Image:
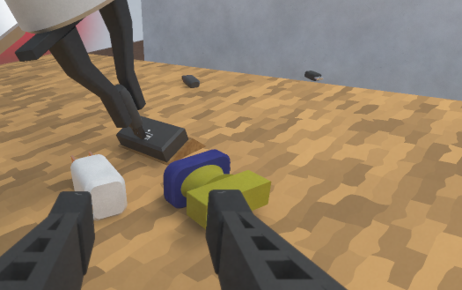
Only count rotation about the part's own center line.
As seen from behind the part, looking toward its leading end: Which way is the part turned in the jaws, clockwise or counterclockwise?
Clockwise
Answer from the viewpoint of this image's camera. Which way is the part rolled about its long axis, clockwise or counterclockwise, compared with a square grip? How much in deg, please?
Clockwise, 24°
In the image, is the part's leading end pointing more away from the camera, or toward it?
Away
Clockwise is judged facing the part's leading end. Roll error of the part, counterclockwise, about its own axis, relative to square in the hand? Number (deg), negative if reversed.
+24
